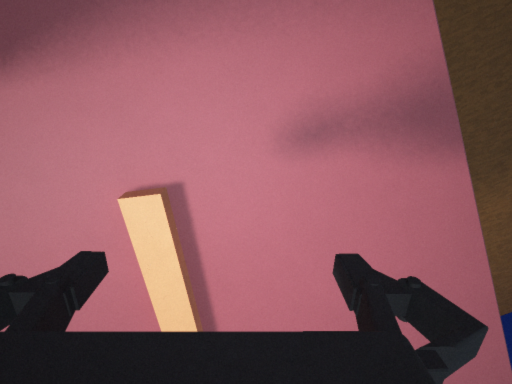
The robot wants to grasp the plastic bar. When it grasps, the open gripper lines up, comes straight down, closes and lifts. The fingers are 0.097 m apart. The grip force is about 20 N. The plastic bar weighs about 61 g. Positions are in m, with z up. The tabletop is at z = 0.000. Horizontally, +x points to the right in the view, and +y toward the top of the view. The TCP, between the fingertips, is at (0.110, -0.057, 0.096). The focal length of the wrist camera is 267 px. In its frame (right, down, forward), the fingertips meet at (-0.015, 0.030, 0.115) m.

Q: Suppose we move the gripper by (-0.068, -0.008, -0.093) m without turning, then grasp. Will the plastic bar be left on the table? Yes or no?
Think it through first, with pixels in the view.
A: Open fingertips: (78, 197) and (208, 199)
Their height above the table: 0.003 m
Way in: clear.
The fingers overlap it by 0.011 m from their tips.
Width at the pads: 0.032 m
Once gripped, the pads press on it about 5° from head-on.
Weight: about 61 g
Center of mass: (167, 276), 0.071 m horizontally from the middle of where it's gripped
The pads can hold that.
Answer: No

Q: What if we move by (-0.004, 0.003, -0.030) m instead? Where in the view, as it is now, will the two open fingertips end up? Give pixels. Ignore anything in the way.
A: (126, 222) and (309, 225)

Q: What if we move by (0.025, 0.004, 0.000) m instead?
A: (164, 252) and (391, 254)

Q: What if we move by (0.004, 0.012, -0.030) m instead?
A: (139, 205) and (327, 208)

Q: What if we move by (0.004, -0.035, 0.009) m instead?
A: (122, 339) and (339, 339)
